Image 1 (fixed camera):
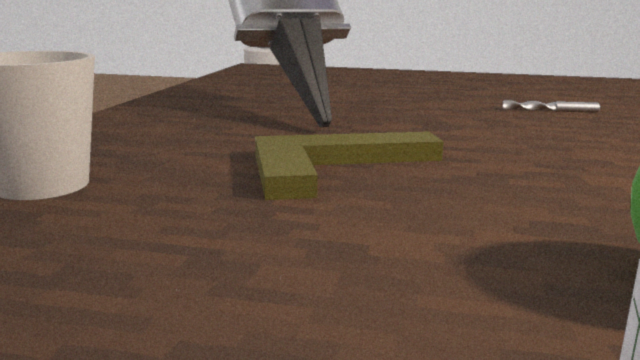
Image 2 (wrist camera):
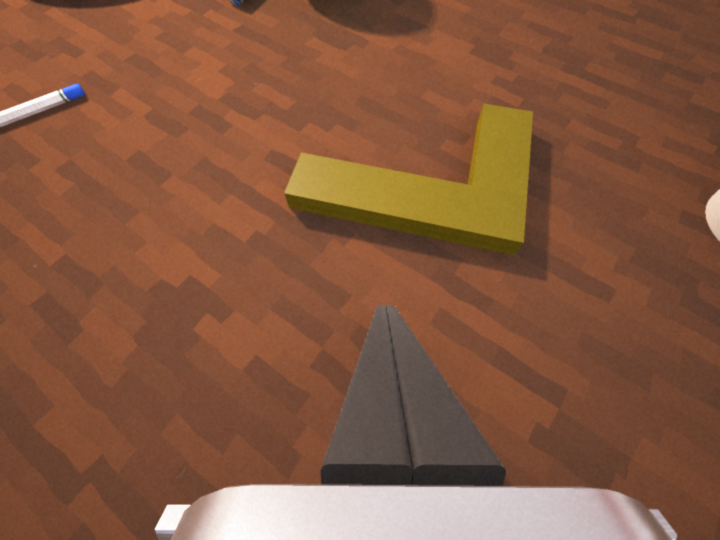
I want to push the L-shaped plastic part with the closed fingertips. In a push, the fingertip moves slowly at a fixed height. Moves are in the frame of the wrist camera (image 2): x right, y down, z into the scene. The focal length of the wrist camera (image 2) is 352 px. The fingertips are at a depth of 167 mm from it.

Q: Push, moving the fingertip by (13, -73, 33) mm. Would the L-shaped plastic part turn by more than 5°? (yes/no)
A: yes
